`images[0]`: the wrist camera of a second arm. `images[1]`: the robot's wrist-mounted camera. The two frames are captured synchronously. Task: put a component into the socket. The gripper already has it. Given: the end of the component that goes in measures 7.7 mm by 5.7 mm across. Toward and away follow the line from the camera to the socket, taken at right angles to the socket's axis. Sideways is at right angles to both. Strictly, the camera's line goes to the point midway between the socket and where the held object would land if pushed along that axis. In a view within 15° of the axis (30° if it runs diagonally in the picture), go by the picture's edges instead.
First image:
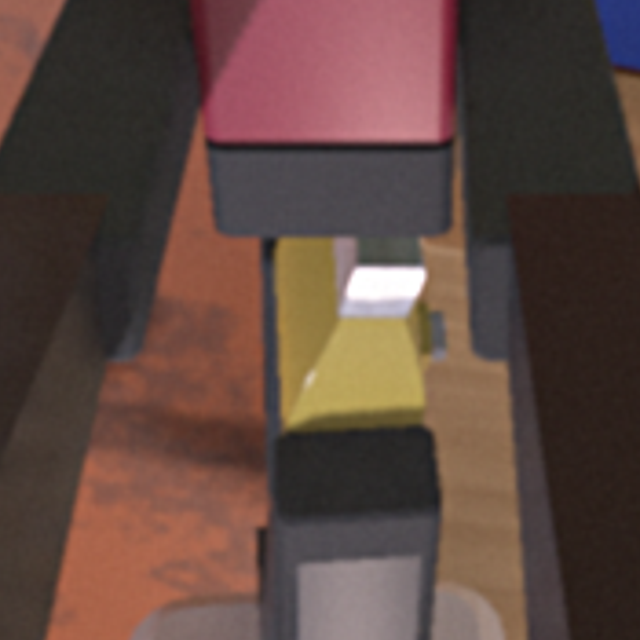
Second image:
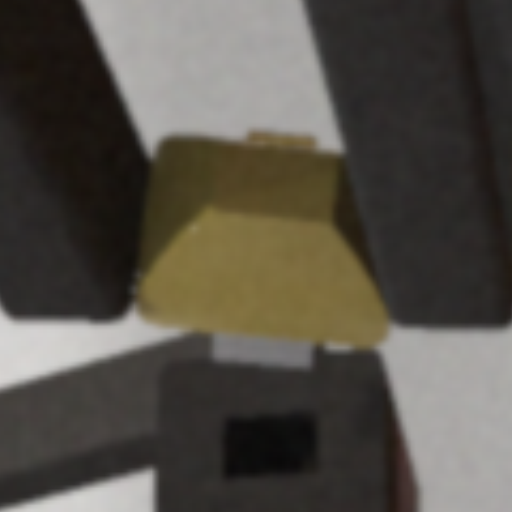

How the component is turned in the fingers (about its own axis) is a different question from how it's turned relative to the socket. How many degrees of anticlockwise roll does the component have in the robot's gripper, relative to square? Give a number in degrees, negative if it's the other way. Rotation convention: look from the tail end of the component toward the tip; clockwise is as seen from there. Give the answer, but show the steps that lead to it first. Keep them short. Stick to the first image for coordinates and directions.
Across its tip, its midline runs from (353, 228) to (421, 229)
Square in the fingers, that would run from (353, 227) to (421, 229)
So it's rolled about 1° clockwise
Answer: -1

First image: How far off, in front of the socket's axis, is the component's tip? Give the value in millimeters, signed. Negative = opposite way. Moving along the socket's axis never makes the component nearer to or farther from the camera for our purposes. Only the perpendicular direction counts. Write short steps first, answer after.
The first image: tip at (387, 228), socket at (336, 137)
The second image: tip at (265, 332), socket at (270, 444)
Let g be the gap along the axis, d the offset away from the first image's camera, and s the offset to the right in the first image
s ≈ 3.9 mm
In the first image it looks 7.6 mm out along the axis: 0.67 g - 0.74 d + 0.01 s = 7.6
In the second image it looks 3.0 mm across the axis (right is positive): 0.93 d + 0.37 s = 3.0
Solving: g = 13.1 mm, d = 1.7 mm
Answer: -1.7

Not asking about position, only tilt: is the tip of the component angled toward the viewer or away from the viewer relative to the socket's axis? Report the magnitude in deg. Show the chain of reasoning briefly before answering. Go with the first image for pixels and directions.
Tip at (387, 228)
30 mm back along its center line: (332, 376)
If it were straight, that would be at (389, 434)
The difference has a component of 53.4 px away from the viewer
At about 8.97 px/mm, that's 53.4 / 8.97 = 6.0 mm
Its tail end leans asin(6.0 / 30) = 12° that way, so its tip points toward the viewer
Answer: 12° toward

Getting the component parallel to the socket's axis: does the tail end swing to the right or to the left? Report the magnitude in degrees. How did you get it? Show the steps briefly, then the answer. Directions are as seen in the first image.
Tip at (387, 228)
30 mm back along its center line: (332, 376)
If it were straight, that would be at (389, 434)
The difference has a component of 56.0 px to the left
At about 10.69 px/mm, that's 56.0 / 10.69 = 5.2 mm
Its tail end leans asin(5.2 / 30) = 10° that way, so its tip points to the right
Answer: 10° right

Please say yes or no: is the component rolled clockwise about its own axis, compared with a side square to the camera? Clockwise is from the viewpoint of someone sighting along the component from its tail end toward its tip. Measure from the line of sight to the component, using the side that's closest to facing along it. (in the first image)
Yes
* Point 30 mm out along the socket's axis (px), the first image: (345, 367)
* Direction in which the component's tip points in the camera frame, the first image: [0.18, -0.55, -0.82]
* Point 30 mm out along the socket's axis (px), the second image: (201, 271)
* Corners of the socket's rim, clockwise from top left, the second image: (224, 416), (316, 410), (316, 472), (223, 478)
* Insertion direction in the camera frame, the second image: [-0.03, 0.46, 0.89]
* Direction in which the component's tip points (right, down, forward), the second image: [-0.24, 0.30, 0.92]
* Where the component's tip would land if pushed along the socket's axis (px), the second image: (291, 403)
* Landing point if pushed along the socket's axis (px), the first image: (386, 120)

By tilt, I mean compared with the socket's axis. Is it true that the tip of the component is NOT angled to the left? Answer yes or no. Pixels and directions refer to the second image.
no

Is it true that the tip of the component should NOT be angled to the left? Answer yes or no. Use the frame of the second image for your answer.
yes

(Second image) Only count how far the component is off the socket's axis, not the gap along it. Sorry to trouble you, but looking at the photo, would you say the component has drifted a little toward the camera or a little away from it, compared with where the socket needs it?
away

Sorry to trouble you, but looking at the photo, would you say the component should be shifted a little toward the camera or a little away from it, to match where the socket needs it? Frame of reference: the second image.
toward

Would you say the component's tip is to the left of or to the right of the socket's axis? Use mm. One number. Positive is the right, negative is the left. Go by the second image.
2.9

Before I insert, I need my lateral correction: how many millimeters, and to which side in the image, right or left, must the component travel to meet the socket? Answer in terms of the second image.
2.9 mm, left

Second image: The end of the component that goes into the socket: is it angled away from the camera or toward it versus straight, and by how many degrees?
Away from the camera, 14°
